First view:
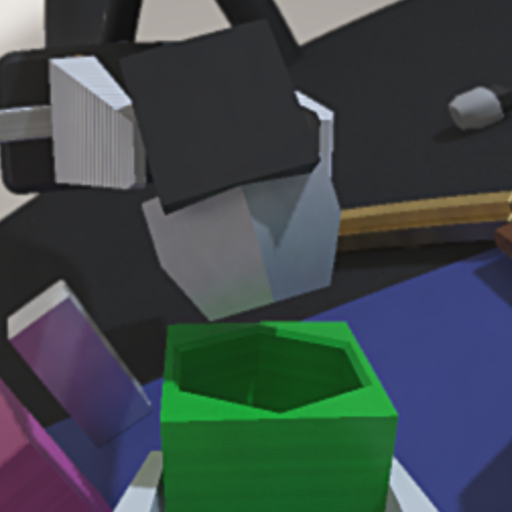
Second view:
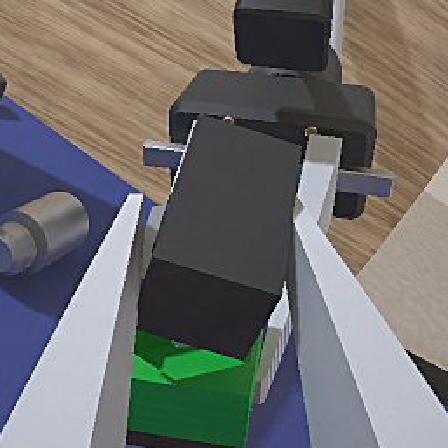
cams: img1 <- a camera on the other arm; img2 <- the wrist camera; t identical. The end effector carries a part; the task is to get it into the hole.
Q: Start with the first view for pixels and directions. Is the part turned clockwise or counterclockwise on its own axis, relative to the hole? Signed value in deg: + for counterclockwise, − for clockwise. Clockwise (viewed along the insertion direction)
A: 2

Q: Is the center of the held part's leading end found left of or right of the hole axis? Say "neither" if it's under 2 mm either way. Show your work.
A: Leading end at (267, 303), hole at (267, 363)
Gap along the axis ≈ 9.0 mm
Pushed straight in, it lands at (266, 356)
Its miss has a component of 1.7 px left
Scale that way ≈ 6.3 px/mm
Offset = 1.7 / 6.3 = 0.3 mm
So: neither

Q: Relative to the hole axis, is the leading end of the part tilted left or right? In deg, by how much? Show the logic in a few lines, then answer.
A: Leading end at (267, 303)
30 mm back along its center line: (210, 124)
If it were straight, that would be at (270, 109)
The difference has a component of 62.6 px left
At about 6.72 px/mm, that's 62.6 / 6.72 = 9.3 mm
Its rear end leans asin(9.3 / 30) = 18° that way, so its leading end points right
So: 18 degrees right

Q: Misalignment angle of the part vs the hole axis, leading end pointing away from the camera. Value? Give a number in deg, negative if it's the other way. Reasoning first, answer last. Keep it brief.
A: If it were straight, the part would be seen about 71° from end-on
It's seen about 89° from end-on
Its rear end leans 89 - 71 = 18° away from the camera, so its leading end points toward the camera
So: -18

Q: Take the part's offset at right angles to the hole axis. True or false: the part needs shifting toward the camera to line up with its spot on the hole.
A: True

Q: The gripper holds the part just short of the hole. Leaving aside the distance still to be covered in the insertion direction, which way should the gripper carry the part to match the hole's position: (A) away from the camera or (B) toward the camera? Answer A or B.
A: B
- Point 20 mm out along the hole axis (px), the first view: (270, 238)
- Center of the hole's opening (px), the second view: (190, 329)
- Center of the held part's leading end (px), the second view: (188, 305)
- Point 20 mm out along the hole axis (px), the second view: (191, 257)
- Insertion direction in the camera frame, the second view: [-0.02, 0.89, 0.46]
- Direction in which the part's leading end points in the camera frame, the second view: [-0.23, 0.63, 0.75]
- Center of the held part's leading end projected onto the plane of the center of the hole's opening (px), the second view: (187, 336)

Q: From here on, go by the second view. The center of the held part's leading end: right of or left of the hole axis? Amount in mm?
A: 0.5 mm left

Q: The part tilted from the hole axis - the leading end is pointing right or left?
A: Left

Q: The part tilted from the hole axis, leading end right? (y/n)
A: No
